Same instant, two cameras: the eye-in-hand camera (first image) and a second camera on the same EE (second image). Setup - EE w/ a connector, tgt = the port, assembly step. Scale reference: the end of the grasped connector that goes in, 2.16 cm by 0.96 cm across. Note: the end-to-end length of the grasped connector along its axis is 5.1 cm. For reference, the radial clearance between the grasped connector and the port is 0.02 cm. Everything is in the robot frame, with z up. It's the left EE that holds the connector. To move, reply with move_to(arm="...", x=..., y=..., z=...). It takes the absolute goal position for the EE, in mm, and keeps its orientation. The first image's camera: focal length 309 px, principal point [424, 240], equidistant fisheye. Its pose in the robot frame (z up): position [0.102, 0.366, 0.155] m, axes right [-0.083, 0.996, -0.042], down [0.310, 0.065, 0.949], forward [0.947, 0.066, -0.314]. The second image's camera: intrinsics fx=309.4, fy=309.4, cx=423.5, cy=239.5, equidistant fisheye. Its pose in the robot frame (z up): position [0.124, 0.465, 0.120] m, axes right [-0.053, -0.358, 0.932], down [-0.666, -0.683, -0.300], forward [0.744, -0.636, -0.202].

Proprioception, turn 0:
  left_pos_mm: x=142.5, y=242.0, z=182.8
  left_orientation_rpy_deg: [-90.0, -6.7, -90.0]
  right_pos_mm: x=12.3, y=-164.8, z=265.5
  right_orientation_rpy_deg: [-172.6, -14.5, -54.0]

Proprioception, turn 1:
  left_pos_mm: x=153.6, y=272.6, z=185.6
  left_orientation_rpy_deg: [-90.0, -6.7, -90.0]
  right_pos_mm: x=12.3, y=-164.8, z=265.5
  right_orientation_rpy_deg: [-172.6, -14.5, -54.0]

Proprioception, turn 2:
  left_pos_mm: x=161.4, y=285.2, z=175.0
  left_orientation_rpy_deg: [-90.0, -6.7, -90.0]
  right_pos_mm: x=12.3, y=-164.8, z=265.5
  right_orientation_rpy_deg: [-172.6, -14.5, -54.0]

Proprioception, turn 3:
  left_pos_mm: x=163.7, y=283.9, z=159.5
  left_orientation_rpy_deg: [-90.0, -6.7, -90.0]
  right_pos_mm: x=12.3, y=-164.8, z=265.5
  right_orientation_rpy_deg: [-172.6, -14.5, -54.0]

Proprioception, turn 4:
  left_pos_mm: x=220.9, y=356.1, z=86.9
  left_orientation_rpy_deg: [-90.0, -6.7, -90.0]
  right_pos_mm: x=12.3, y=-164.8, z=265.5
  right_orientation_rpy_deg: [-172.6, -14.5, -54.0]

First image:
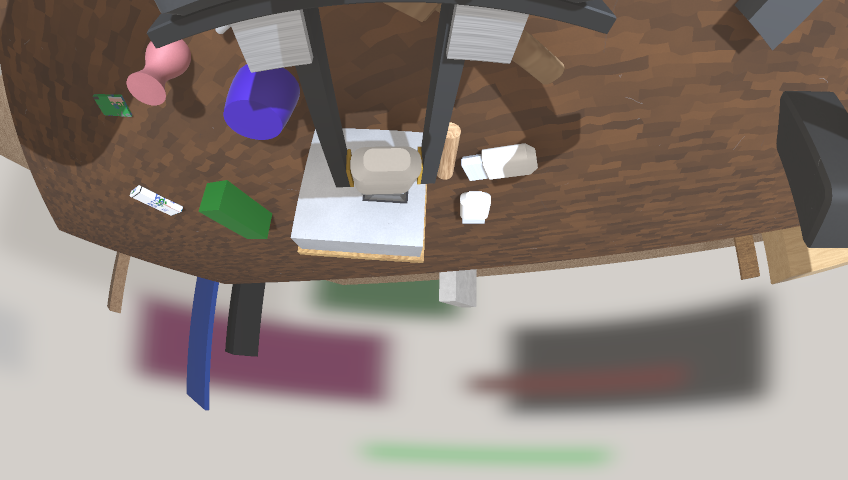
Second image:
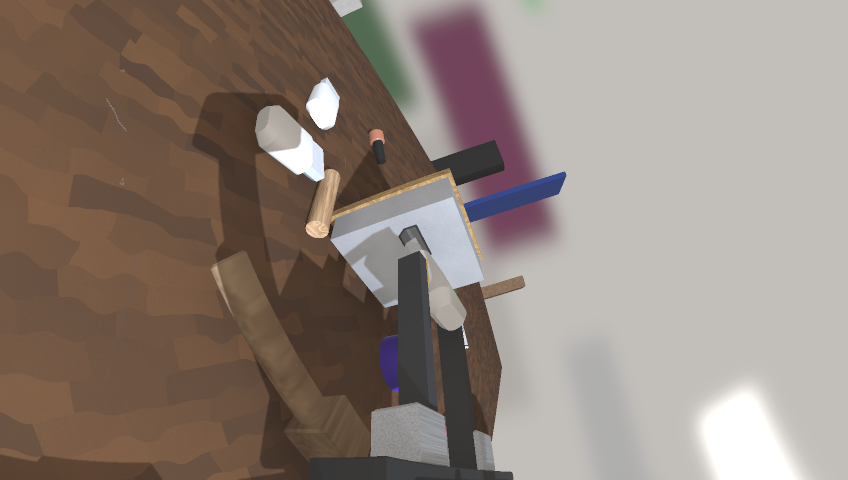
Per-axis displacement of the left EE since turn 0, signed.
x=78.4, y=114.1, z=-95.9
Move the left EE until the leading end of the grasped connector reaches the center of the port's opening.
move_to(arm="left", x=229.8, y=357.5, z=86.0)
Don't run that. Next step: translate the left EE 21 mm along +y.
move_to(arm="left", x=220.9, y=377.1, z=86.9)
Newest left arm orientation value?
[-90.0, -6.7, -90.0]
